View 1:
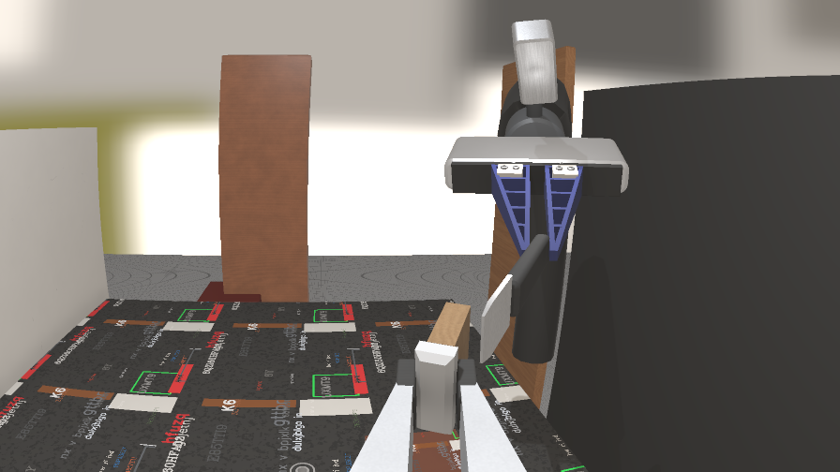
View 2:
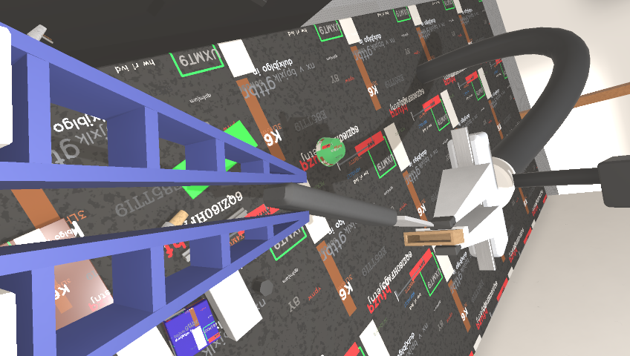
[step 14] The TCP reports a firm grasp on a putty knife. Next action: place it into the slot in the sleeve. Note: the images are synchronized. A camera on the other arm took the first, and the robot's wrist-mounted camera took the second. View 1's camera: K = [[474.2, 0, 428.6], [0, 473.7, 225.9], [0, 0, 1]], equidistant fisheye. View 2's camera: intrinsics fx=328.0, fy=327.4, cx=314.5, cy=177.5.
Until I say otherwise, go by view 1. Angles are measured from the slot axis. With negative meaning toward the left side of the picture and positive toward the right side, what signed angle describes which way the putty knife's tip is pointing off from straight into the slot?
-9°
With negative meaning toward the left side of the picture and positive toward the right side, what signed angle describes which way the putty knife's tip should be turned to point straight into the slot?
+9°
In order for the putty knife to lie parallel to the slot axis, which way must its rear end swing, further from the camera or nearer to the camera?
Nearer
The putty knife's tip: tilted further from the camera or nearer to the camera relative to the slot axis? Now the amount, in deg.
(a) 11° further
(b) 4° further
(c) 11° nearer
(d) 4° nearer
d
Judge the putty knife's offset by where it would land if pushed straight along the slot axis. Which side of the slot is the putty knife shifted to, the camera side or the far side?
The far side, 0.9 mm.
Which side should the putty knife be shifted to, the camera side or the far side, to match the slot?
The camera side, 0.9 mm.
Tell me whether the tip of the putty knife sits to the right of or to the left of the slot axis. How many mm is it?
Right, 8.0 mm
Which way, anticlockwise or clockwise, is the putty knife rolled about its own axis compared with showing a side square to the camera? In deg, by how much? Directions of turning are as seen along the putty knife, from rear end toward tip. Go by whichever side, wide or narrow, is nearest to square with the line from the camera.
Clockwise, 27°
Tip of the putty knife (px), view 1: [482, 340]
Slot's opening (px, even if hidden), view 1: [457, 339]
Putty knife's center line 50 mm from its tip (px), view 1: [518, 286]
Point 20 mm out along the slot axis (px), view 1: [469, 307]
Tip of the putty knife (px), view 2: [418, 225]
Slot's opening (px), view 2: [427, 238]
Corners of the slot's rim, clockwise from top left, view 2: [406, 235], [449, 233], [450, 241], [407, 242]
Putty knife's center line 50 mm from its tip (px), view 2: [366, 214]
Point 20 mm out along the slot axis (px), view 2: [414, 240]
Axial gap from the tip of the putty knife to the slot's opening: 5.2 mm
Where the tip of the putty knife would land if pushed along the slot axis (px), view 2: [421, 225]
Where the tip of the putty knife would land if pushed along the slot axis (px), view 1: [479, 349]
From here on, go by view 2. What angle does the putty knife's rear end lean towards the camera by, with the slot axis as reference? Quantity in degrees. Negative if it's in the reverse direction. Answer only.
-6
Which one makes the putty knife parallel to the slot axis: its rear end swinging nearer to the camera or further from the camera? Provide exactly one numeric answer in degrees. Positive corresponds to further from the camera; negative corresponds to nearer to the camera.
-6
